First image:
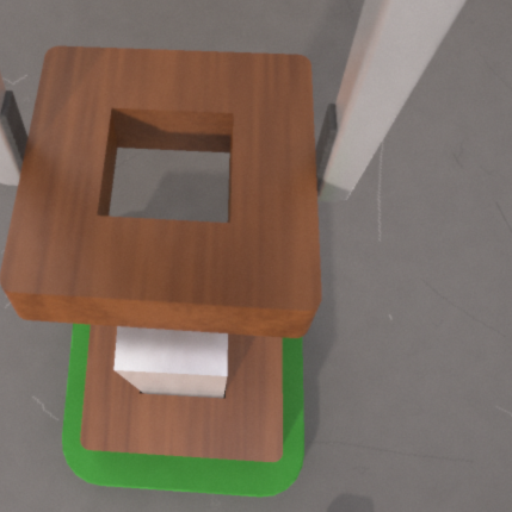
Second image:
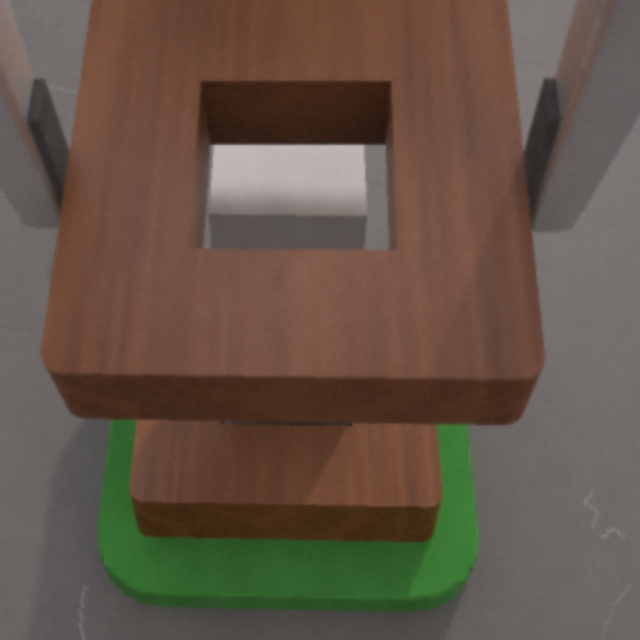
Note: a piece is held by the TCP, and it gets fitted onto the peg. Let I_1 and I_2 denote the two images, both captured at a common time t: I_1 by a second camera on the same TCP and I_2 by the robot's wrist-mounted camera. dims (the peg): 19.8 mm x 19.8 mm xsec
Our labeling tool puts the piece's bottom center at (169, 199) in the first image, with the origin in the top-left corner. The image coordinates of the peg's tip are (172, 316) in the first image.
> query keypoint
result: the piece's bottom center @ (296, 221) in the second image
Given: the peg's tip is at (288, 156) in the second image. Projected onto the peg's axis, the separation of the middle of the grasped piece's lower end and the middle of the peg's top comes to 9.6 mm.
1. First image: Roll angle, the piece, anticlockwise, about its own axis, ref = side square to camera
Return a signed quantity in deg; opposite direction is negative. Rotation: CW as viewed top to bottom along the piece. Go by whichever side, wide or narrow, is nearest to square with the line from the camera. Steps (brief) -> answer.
Across its bottom, its midline runs from (37, 192) to (305, 206)
Square to the camera, that would run from (36, 204) to (304, 194)
So it's rolled about 6° clockwise
Answer: -6

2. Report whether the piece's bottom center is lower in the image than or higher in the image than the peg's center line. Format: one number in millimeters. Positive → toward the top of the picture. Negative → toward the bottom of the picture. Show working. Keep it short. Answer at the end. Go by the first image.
Bottom at (169, 199), peg at (172, 316)
Gap along the axis ≈ 9.6 mm
Pushed straight on, it lands at (172, 215)
Its miss has a component of 100.2 px toward the top of the picture
Scale that way ≈ 5.32 px/mm
Offset = 100.2 / 5.32 = 18.8 mm
Answer: +18.8

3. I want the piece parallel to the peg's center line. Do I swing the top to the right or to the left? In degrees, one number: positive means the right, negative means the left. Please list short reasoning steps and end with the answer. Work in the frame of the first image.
Bottom at (169, 199)
10 mm back along its center line: (168, 170)
If it were straight, that would be at (165, 180)
The difference has a component of 2.4 px to the right
At about 6.07 px/mm, that's 2.4 / 6.07 = 0.4 mm
Its top leans asin(0.4 / 10) = 2° that way, so its bottom points to the left
Answer: -2

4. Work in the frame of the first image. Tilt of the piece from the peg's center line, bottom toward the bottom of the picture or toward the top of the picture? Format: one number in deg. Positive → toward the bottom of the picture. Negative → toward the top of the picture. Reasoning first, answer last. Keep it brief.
Bottom at (169, 199)
10 mm back along its center line: (168, 170)
If it were straight, that would be at (165, 180)
The difference has a component of 9.8 px toward the top of the picture
At about 5.68 px/mm, that's 9.8 / 5.68 = 1.7 mm
Its top leans asin(1.7 / 10) = 10° that way, so its bottom points toward the bottom of the picture
Answer: +10

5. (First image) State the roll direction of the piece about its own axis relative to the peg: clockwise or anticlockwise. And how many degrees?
Clockwise, 1°
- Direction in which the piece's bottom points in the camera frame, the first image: [0.04, 0.53, 0.85]
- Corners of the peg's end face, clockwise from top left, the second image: (217, 102), (361, 104), (367, 215), (208, 213)
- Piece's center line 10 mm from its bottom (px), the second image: (294, 174)
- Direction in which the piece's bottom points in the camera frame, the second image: [0.04, 0.53, 0.85]
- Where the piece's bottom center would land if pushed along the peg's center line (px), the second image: (295, 272)
